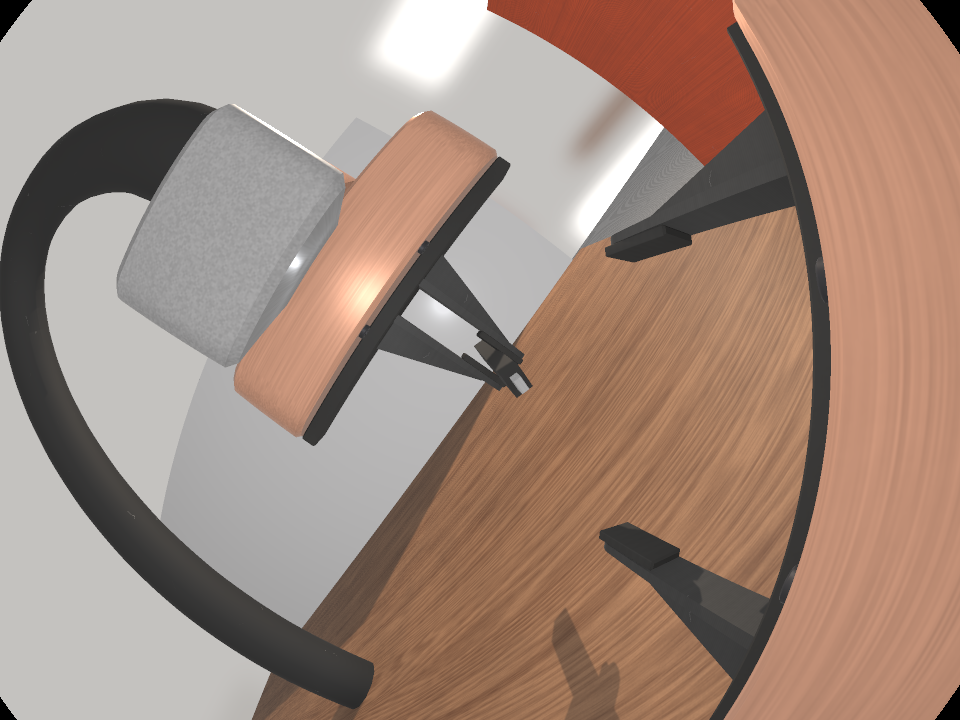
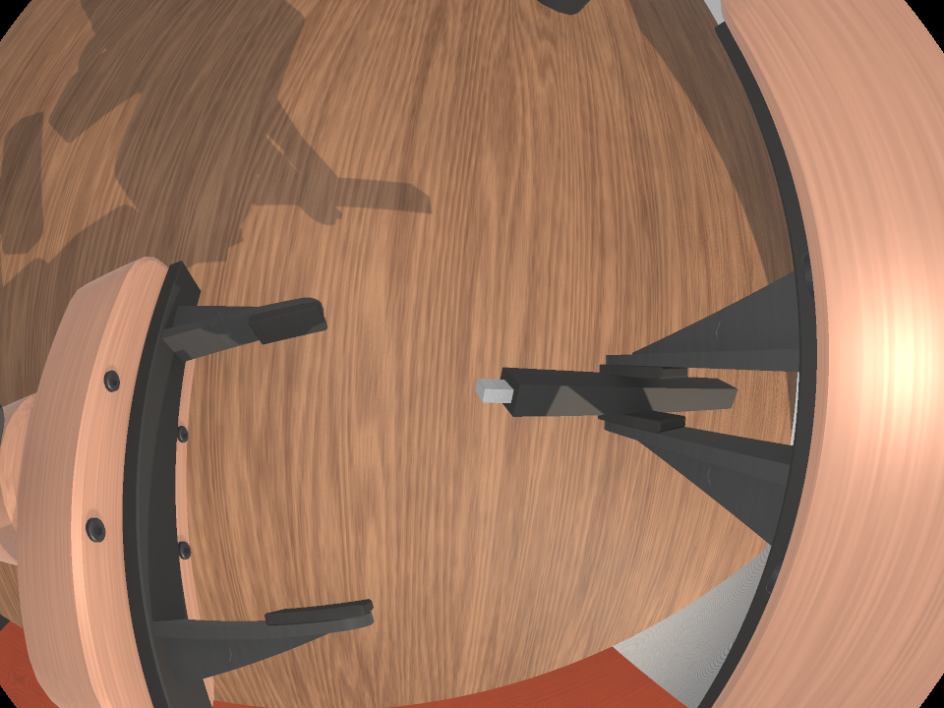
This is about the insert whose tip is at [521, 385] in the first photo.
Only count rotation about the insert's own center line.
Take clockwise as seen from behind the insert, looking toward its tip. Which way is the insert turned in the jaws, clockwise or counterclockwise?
Counterclockwise
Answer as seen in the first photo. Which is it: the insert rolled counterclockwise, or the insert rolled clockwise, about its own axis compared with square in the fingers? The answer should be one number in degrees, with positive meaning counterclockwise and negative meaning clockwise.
-19
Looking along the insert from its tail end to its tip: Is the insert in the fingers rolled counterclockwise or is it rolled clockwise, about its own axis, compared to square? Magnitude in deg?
Counterclockwise, 19°
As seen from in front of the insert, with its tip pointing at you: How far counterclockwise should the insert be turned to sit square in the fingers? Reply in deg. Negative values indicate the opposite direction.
19
